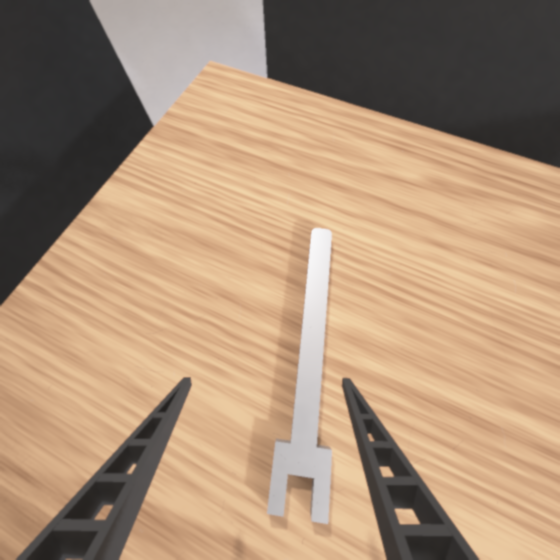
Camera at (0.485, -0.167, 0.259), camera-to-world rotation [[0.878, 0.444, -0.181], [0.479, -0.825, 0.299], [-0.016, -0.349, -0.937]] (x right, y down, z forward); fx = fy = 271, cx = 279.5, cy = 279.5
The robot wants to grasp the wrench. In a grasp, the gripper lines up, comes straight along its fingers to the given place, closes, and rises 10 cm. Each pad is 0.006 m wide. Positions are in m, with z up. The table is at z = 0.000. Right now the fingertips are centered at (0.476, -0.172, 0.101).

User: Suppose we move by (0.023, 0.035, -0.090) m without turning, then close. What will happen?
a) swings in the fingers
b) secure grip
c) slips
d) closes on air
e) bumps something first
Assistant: b

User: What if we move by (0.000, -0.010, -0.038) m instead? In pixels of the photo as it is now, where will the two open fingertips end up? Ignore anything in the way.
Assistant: (201, 394) and (324, 395)

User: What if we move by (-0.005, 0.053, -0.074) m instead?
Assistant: (249, 320) and (344, 320)

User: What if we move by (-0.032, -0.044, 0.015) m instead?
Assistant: (70, 434) and (245, 435)

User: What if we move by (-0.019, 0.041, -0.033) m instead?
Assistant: (217, 313) and (331, 313)

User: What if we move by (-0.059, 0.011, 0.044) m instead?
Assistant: (64, 291) and (248, 291)

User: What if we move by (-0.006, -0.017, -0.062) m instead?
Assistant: (198, 398) and (308, 399)

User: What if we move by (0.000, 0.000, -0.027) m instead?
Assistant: (205, 381) and (333, 381)

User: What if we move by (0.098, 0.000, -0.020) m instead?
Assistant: (348, 471) and (498, 473)
